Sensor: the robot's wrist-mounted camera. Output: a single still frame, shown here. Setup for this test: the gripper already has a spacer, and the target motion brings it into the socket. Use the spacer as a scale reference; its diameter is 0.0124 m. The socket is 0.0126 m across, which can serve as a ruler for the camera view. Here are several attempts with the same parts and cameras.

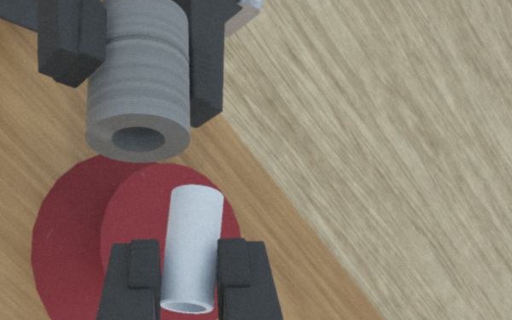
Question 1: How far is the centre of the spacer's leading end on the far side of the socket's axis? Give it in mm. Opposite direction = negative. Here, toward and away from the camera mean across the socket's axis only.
6.1

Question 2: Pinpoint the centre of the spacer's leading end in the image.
[197, 195]

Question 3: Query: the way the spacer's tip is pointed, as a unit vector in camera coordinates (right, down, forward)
[0.10, -0.95, 0.31]

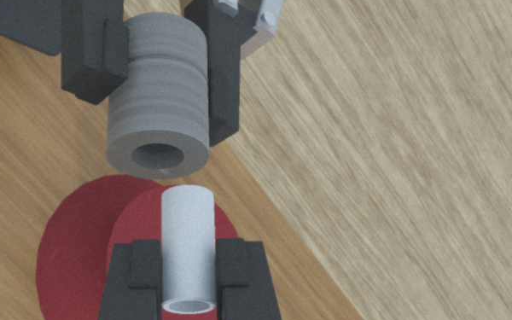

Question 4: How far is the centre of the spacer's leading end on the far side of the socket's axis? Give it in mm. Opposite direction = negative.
4.4

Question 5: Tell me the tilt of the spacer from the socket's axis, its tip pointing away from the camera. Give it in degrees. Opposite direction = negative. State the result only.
1

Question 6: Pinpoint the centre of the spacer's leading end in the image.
[187, 196]

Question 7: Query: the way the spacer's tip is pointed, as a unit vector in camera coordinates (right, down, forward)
[-0.02, -0.93, 0.37]

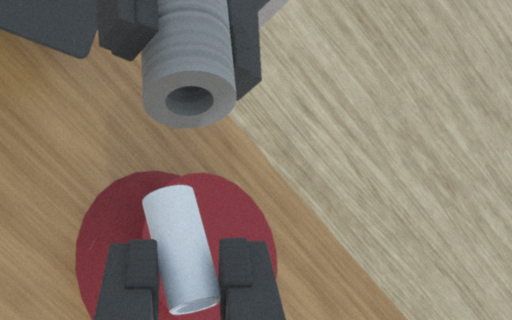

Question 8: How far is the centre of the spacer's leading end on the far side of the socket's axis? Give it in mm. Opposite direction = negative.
-2.7

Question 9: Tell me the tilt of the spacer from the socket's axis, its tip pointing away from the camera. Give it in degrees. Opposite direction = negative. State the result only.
-8

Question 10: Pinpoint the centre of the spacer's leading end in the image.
[167, 196]

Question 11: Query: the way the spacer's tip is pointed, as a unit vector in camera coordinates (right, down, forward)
[-0.25, -0.93, 0.27]
